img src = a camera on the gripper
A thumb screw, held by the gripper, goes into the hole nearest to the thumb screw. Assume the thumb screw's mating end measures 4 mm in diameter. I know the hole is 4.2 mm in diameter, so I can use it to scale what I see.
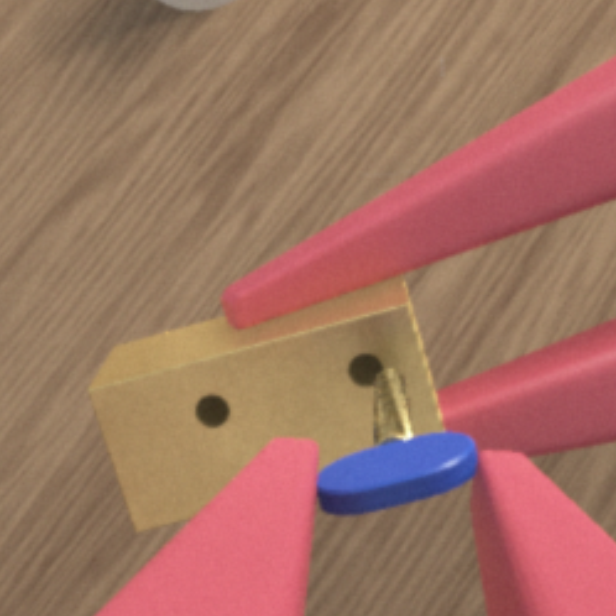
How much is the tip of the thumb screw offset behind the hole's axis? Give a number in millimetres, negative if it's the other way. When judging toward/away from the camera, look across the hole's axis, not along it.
0.5
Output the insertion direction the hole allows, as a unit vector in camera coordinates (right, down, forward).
[0.03, -0.23, 0.97]
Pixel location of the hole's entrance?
(365, 370)
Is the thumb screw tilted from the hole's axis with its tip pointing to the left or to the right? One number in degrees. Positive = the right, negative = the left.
1
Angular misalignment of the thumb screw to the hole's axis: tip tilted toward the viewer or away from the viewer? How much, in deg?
away, 2 deg
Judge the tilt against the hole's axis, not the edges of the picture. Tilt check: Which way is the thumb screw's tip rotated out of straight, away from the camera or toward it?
The tip is rotated 2° away from the camera.
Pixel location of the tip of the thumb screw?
(390, 385)
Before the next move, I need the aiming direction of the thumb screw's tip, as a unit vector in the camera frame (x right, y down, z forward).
[0.05, -0.20, 0.98]
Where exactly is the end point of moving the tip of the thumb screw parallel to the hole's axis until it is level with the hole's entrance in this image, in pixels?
(388, 372)
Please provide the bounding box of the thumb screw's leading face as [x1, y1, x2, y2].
[373, 369, 406, 401]
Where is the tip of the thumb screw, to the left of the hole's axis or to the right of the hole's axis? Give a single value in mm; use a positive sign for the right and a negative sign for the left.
2.7
